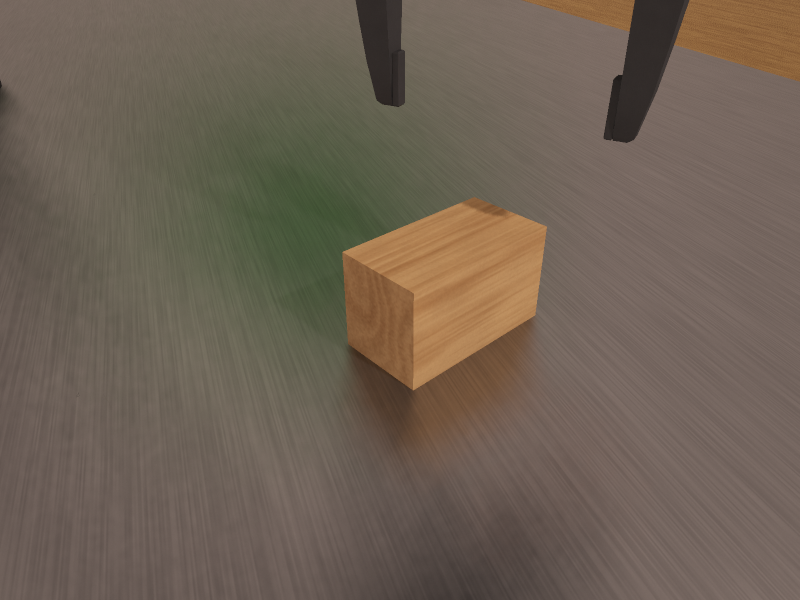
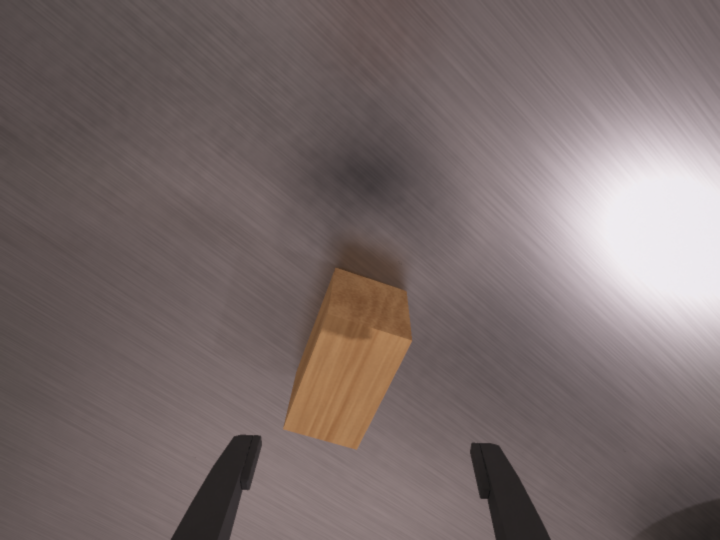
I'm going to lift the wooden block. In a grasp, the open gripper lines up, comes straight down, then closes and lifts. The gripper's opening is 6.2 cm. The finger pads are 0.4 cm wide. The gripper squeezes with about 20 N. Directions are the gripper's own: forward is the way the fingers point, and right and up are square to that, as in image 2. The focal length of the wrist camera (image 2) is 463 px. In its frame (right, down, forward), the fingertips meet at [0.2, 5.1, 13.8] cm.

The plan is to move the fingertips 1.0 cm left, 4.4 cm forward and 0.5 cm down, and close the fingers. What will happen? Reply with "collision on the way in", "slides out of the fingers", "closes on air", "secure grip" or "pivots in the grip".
secure grip

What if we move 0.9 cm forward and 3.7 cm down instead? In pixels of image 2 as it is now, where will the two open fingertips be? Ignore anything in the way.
[276, 494] and [452, 501]

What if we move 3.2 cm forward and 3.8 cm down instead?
[287, 444] and [443, 450]

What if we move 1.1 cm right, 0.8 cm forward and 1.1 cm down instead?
[303, 445] and [494, 451]

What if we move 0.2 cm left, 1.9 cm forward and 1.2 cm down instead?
[271, 419] and [450, 425]

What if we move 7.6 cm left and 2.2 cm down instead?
[36, 480] and [225, 487]

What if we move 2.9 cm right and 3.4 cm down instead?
[356, 515] and [544, 522]

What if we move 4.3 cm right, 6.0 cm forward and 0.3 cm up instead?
[399, 321] and [551, 325]

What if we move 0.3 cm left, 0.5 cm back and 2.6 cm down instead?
[256, 510] and [453, 518]
